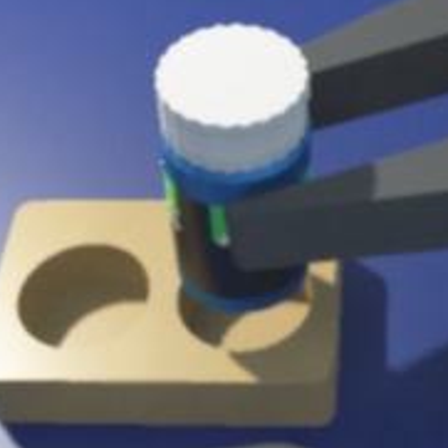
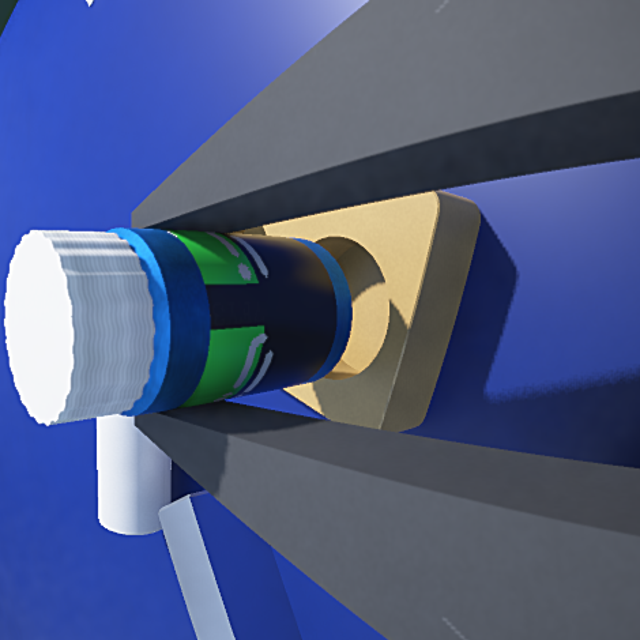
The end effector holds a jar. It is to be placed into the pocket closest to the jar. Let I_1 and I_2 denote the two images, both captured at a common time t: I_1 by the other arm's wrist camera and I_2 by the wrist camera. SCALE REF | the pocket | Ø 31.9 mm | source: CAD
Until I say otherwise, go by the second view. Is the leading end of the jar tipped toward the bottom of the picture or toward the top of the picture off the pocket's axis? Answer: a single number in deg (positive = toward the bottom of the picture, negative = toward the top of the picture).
-1
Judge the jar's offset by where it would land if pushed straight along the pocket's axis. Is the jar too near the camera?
Yes
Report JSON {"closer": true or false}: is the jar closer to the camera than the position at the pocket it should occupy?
{"closer": true}
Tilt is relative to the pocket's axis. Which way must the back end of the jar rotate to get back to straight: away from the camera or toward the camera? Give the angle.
Away from the camera, 4°
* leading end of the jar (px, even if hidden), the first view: [244, 265]
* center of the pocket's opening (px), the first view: [244, 294]
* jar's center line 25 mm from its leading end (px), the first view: [239, 189]
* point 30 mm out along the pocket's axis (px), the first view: [228, 207]
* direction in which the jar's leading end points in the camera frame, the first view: [0.01, 0.65, 0.76]
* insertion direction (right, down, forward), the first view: [0.08, 0.66, 0.75]
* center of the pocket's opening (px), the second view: [331, 308]
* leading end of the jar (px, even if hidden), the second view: [300, 311]
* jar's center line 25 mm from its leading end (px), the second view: [205, 316]
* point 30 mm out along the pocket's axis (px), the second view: [222, 310]
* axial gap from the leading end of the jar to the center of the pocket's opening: 10.8 mm
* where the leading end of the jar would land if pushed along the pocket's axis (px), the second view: [335, 310]
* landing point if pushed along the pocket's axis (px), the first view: [249, 295]
